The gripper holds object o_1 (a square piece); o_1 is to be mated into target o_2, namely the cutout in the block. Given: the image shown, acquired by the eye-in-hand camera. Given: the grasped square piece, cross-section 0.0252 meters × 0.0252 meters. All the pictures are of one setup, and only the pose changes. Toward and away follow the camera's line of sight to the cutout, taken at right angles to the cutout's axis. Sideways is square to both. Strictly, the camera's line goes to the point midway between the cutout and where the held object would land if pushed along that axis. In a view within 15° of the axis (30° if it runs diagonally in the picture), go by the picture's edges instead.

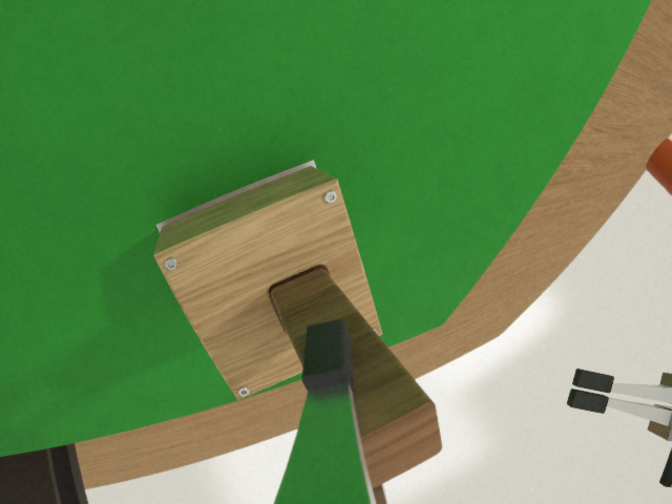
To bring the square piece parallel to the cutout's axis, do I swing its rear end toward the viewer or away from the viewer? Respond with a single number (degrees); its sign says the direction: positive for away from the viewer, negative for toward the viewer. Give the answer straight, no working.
0.0

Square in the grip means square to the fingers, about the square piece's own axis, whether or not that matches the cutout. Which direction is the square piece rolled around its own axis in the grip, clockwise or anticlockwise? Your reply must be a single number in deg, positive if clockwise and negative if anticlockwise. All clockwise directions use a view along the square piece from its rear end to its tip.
0.0

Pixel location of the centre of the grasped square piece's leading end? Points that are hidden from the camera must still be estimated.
(306, 302)

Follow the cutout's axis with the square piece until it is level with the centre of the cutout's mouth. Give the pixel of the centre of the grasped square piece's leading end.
(305, 300)

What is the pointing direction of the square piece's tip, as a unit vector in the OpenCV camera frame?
[-0.33, -0.34, 0.88]

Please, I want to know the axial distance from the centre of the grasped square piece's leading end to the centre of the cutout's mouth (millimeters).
1.6

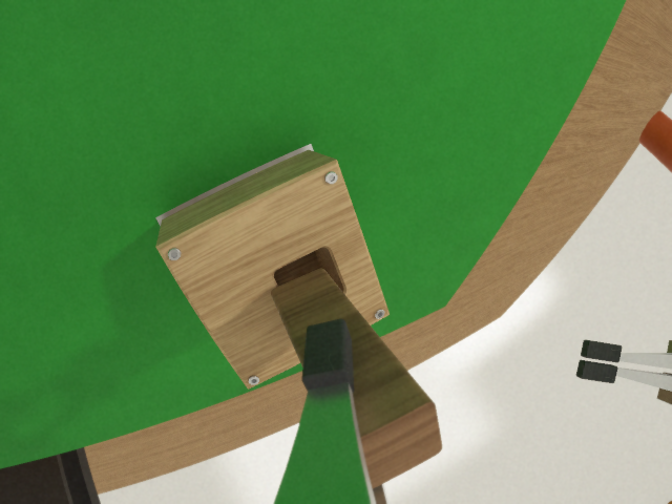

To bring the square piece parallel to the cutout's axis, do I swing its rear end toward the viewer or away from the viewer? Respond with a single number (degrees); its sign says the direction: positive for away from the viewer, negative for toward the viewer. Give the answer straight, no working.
+1.2

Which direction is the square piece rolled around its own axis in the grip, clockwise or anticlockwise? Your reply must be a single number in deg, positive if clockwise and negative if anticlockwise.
0.0

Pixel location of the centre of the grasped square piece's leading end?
(306, 302)

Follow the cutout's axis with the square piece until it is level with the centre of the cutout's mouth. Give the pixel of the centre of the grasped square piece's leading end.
(304, 299)

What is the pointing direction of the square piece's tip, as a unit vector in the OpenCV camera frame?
[-0.33, -0.34, 0.88]

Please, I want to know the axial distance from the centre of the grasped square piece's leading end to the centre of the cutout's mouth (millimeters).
3.0

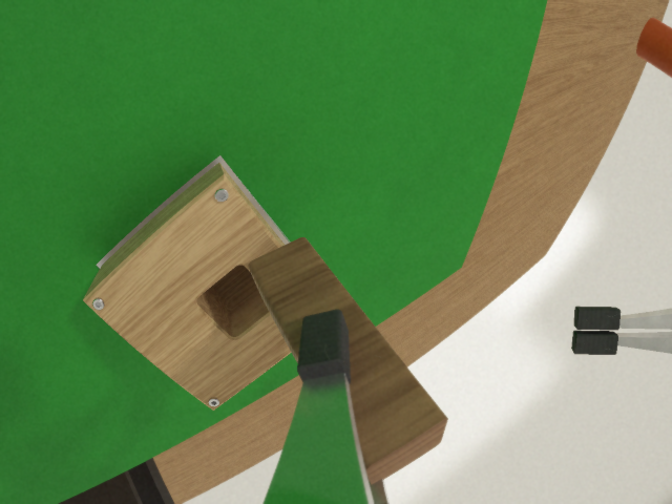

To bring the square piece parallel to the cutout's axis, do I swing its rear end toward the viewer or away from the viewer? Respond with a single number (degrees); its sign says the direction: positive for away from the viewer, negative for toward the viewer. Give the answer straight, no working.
-18.1

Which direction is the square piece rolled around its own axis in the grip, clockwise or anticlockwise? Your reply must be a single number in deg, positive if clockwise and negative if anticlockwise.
-0.7

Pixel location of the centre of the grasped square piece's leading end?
(284, 271)

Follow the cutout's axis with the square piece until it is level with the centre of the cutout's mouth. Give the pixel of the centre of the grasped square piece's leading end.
(281, 266)

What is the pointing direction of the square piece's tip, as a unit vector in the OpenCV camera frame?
[-0.47, -0.56, 0.68]

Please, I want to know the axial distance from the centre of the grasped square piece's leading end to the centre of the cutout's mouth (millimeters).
5.3

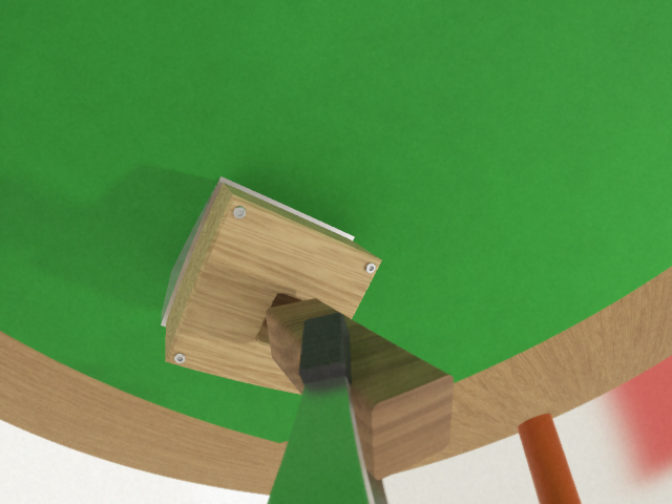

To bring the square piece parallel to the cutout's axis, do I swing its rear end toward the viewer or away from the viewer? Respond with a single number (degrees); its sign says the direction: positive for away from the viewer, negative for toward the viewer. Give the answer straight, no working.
+6.8

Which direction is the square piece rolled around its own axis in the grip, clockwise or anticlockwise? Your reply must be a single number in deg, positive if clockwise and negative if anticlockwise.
+18.0

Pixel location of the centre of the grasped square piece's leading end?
(295, 329)

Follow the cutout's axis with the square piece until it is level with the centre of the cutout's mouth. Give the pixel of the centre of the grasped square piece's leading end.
(288, 318)

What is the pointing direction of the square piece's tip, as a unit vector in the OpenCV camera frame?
[-0.44, -0.13, 0.89]

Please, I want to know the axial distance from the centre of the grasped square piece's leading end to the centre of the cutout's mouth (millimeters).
11.6

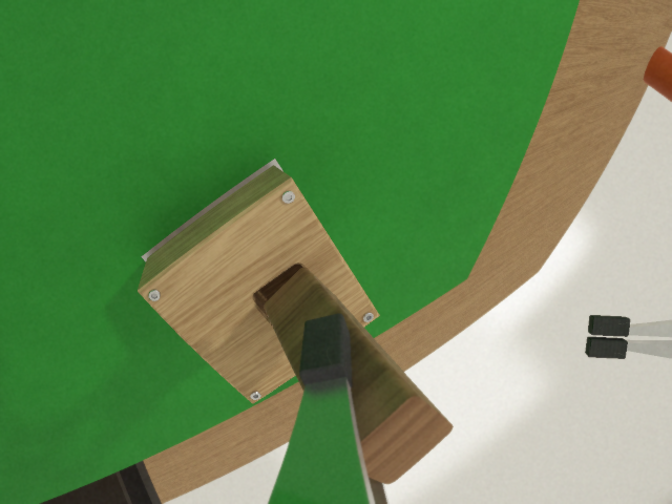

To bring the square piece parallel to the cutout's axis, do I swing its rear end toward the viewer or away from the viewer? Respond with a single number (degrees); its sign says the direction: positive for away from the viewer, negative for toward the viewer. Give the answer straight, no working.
+0.5

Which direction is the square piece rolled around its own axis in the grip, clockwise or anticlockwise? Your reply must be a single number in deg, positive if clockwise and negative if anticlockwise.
-22.5

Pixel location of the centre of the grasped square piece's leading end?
(301, 303)

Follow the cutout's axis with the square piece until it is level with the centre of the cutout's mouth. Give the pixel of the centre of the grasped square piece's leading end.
(298, 297)

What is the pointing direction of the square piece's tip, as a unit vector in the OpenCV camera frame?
[-0.36, -0.31, 0.88]

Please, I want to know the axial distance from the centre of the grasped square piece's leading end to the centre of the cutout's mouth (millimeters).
5.6

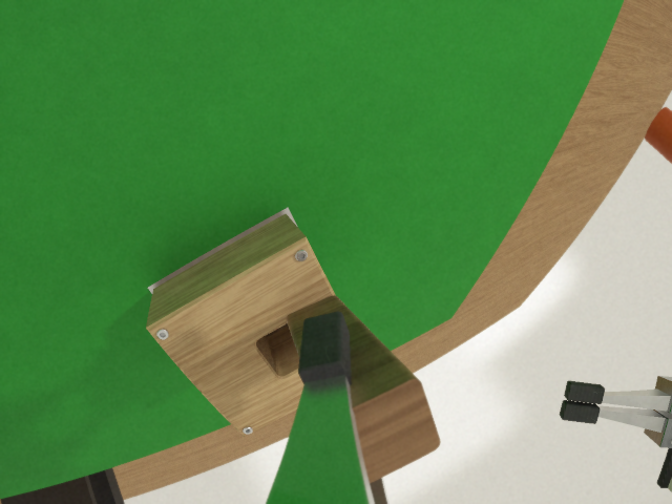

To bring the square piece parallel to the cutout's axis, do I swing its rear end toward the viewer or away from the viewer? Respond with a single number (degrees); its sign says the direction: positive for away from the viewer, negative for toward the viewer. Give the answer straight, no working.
+14.6

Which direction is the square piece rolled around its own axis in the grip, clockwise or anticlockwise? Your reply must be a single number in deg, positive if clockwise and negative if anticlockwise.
-0.4

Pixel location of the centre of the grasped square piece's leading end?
(321, 329)

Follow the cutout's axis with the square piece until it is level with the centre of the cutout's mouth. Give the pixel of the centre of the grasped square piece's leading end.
(318, 324)

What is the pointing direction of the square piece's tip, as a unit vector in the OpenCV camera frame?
[-0.23, -0.13, 0.97]

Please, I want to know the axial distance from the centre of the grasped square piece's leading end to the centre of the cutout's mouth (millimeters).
4.6

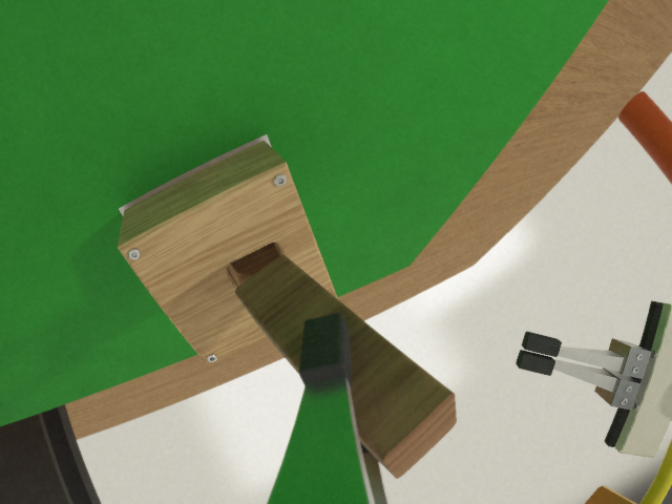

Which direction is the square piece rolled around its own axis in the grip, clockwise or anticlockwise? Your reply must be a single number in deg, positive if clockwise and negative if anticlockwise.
-8.9

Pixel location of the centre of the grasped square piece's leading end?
(271, 292)

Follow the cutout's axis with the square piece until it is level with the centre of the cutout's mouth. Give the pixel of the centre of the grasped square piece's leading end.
(258, 264)

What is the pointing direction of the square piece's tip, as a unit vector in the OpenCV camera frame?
[-0.59, -0.40, 0.70]

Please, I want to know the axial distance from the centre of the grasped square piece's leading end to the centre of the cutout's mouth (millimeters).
22.4
